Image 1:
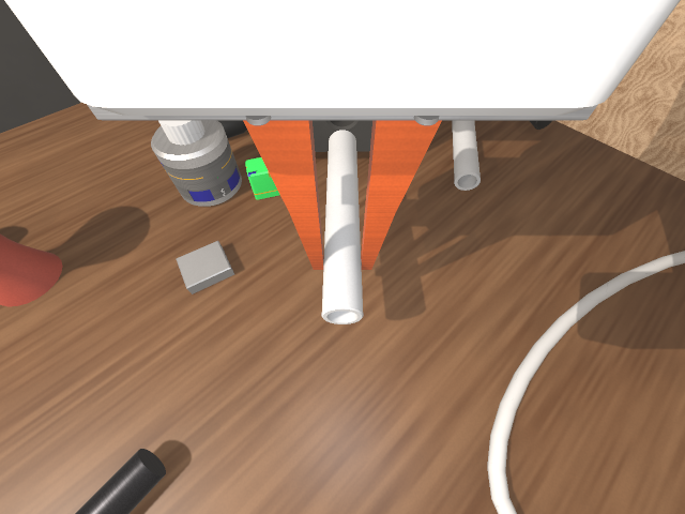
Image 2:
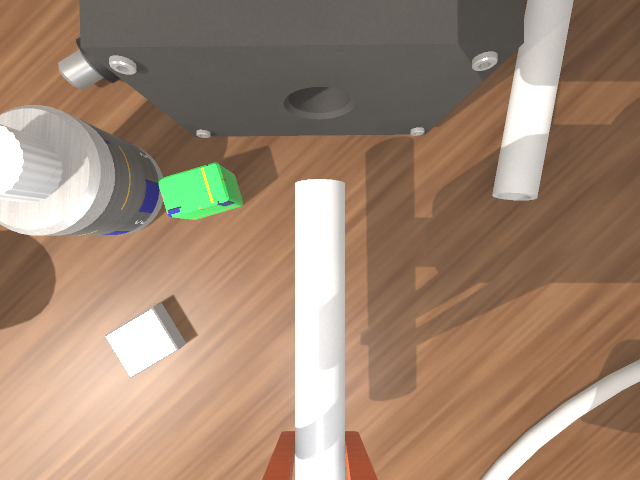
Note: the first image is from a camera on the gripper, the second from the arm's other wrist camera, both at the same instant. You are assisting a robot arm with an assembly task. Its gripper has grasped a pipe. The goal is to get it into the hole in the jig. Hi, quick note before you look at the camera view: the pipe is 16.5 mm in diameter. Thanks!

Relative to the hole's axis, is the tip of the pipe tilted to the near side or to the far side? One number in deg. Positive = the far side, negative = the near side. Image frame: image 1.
1
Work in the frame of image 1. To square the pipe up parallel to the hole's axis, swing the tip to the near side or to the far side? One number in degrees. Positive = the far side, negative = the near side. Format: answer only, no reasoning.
-1
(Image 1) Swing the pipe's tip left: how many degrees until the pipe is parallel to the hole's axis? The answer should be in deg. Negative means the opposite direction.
1
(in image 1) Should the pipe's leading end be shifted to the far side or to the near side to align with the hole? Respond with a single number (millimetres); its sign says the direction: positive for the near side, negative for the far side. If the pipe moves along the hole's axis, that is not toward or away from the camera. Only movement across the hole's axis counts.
1.9
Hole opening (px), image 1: (342, 114)
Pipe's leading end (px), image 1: (342, 142)
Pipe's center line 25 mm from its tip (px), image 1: (342, 170)
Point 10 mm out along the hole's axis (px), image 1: (342, 124)
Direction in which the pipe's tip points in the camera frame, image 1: [0.00, -0.83, 0.55]
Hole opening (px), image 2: (319, 105)
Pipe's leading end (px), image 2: (320, 184)
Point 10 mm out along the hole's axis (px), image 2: (319, 136)
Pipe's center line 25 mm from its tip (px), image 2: (320, 260)
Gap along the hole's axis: 25.1 mm
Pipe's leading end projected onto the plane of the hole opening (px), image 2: (319, 107)
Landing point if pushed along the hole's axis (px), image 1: (342, 117)
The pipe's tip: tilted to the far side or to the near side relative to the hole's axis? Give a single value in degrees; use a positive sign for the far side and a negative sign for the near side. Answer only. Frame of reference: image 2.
1
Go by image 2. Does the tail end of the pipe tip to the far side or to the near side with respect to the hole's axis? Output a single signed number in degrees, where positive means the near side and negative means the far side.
1
